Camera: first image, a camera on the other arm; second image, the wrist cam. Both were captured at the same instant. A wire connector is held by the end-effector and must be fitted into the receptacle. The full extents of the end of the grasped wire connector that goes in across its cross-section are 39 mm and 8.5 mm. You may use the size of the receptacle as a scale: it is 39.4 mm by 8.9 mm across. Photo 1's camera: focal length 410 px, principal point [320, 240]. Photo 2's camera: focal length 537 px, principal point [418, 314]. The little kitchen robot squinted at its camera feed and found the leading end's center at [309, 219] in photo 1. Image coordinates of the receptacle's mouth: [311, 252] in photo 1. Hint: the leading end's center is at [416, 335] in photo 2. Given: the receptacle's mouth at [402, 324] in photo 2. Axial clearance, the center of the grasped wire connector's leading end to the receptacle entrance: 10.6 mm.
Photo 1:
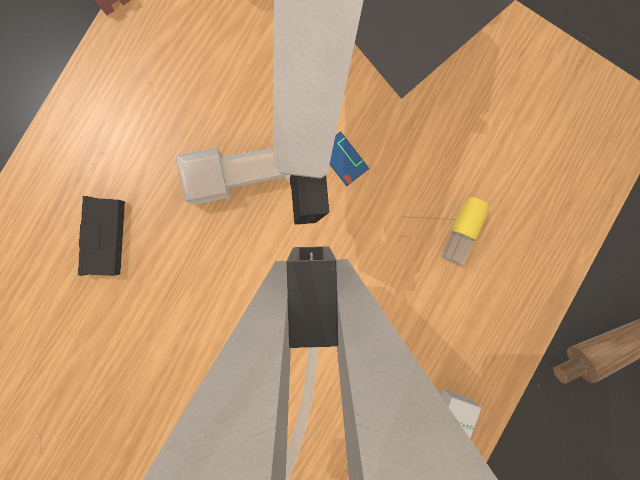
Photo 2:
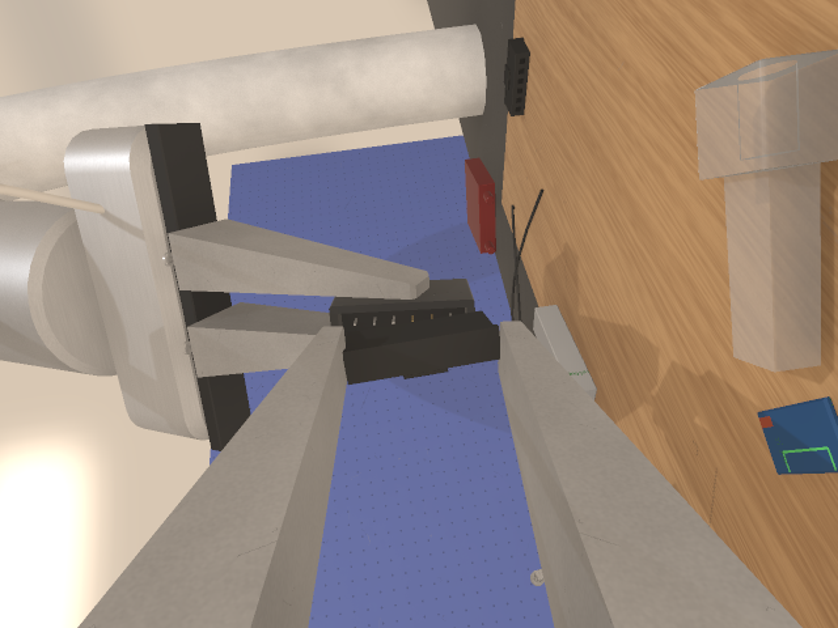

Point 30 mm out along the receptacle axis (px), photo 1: [308, 159]
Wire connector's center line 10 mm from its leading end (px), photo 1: [306, 190]
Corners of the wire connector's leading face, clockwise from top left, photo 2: [347, 332], [481, 310], [484, 338], [352, 360]
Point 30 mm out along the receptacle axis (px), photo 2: [400, 365]
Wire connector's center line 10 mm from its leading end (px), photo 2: [420, 346]
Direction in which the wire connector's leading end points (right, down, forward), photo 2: [-0.10, -0.26, 0.96]
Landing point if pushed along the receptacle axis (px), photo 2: [416, 322]
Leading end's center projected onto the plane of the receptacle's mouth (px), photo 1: [310, 251]
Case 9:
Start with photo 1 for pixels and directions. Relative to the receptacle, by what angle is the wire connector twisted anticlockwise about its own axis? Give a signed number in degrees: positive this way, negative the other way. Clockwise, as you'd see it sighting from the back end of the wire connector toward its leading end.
5
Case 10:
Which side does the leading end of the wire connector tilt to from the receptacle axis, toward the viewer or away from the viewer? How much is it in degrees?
Toward, 5°
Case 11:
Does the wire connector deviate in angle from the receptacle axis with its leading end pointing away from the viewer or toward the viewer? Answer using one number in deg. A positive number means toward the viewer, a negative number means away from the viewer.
5
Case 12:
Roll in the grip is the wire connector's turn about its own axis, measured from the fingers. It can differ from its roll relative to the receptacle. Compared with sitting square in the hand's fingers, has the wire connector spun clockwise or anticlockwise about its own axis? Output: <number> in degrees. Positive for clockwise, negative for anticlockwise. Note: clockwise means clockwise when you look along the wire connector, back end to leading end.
-6
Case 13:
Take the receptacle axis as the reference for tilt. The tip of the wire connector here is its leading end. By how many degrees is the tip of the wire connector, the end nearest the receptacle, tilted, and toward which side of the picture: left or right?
4° to the right
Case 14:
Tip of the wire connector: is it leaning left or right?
Right.
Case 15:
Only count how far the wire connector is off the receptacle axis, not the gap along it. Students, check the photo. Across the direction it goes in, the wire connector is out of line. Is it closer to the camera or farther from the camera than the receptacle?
Farther
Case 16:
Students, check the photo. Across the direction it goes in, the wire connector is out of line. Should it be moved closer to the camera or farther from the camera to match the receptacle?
Closer
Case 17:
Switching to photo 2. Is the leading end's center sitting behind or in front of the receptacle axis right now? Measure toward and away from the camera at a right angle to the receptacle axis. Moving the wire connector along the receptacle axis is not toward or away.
In front
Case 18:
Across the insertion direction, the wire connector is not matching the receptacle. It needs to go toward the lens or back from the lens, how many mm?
Back from the lens, 0.6 mm.
